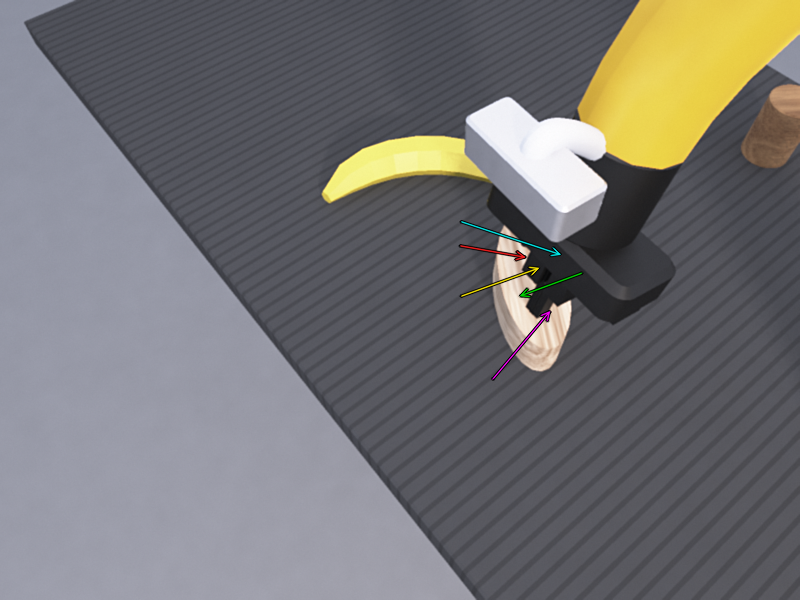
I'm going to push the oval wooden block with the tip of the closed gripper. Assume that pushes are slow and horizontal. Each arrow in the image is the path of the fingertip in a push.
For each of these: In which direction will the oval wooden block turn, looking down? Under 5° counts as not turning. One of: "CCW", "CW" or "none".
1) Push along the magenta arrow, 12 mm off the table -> CCW
